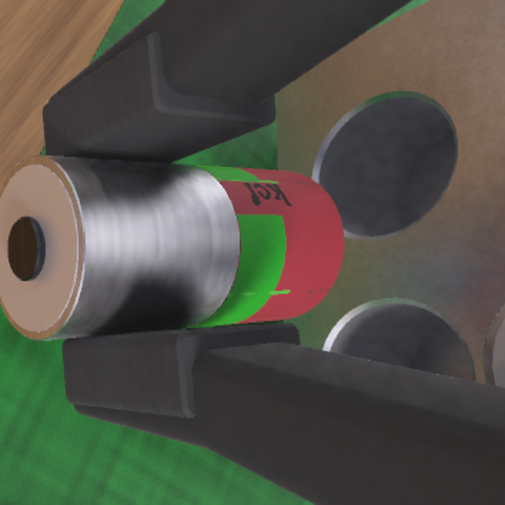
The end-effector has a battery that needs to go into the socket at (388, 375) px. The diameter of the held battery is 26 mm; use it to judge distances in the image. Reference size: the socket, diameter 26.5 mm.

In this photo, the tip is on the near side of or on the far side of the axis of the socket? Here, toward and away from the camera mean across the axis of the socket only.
far side
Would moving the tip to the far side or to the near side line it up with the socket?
near side
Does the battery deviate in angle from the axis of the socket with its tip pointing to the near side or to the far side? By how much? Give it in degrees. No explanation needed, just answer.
2.6° to the far side
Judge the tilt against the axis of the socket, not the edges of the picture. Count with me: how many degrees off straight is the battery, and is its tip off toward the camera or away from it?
2.6 degrees, away from the camera.
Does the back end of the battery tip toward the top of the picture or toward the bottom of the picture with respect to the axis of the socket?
down
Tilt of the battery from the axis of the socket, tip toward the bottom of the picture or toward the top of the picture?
up
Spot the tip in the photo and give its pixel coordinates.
(275, 245)
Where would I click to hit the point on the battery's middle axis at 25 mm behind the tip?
(166, 247)
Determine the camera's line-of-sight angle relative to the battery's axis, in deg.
39.1
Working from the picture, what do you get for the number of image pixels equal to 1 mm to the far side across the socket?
5.5
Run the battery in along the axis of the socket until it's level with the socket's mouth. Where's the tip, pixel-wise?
(365, 261)
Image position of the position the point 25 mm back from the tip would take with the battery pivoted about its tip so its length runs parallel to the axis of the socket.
(163, 226)
